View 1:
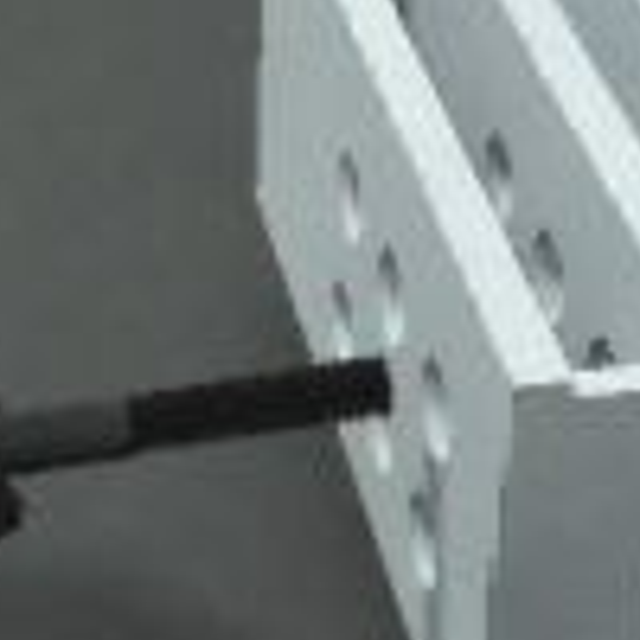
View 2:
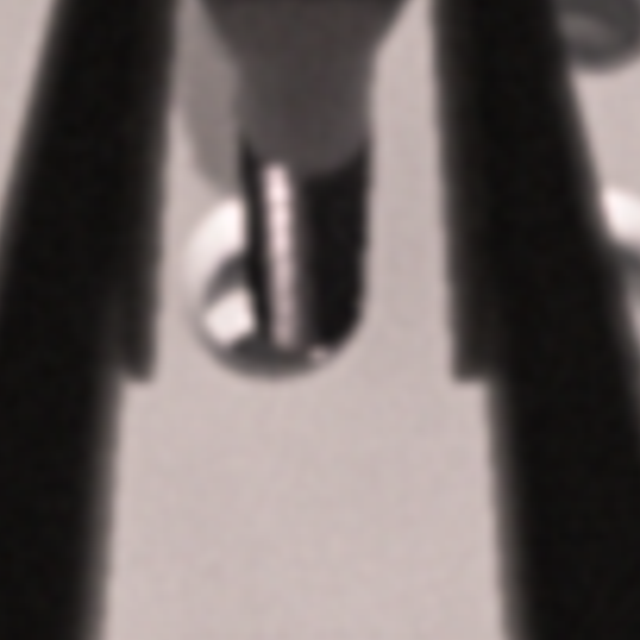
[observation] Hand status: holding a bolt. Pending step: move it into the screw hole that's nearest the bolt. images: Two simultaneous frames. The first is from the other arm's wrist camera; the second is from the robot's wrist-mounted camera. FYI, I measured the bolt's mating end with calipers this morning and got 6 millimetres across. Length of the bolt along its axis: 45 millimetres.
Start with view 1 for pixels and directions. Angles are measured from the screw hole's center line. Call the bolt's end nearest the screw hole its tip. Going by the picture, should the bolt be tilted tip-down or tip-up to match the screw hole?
tip-down

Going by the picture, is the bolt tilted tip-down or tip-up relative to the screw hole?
tip-up

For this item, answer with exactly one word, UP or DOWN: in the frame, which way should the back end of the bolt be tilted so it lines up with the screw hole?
UP

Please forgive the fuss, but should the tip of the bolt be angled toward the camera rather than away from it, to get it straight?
No

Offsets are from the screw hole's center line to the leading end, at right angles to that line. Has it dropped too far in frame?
No

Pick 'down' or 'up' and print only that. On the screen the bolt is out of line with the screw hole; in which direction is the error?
up
